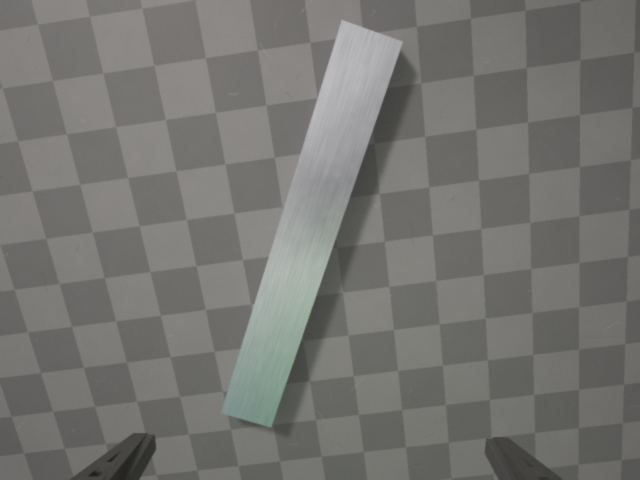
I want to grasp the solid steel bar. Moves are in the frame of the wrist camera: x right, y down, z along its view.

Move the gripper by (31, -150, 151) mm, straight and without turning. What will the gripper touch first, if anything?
The table

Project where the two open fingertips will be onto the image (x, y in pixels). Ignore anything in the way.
(304, 81) and (435, 82)
